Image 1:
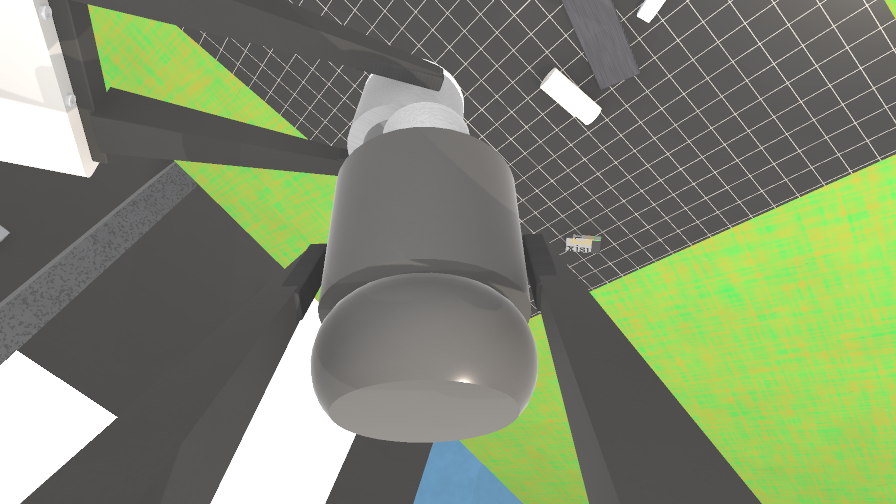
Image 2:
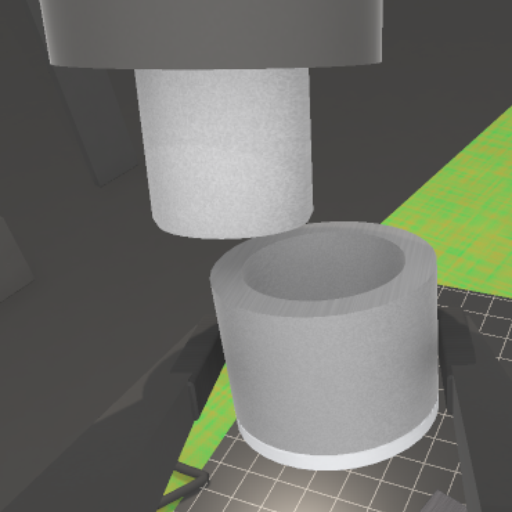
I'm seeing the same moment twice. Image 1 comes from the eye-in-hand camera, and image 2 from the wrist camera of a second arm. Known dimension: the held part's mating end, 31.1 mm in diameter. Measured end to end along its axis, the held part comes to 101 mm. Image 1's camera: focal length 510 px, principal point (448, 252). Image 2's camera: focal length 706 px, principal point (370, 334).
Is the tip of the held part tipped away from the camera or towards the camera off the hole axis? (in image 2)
towards
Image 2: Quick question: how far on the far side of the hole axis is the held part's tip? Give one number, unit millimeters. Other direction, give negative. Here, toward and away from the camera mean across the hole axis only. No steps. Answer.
8
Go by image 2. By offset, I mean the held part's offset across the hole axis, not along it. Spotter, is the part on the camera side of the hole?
No
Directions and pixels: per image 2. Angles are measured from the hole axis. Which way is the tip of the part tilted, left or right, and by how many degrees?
Left, 4 degrees
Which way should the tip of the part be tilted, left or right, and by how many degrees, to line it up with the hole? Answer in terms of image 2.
Right, 4 degrees
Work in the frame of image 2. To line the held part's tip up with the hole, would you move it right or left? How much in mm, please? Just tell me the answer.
right, 16 mm
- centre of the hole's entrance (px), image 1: (403, 153)
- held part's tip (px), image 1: (426, 135)
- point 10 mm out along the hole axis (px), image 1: (400, 169)
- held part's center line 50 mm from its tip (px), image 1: (425, 247)
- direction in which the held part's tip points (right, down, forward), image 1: [-0.02, -0.81, 0.58]
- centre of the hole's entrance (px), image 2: (323, 262)
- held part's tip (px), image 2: (234, 218)
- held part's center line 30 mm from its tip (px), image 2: (222, 56)
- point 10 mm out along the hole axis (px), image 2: (318, 214)
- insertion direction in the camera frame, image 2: [0.06, 0.86, 0.50]
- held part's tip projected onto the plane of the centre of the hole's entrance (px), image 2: (241, 256)
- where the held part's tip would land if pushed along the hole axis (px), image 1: (428, 122)
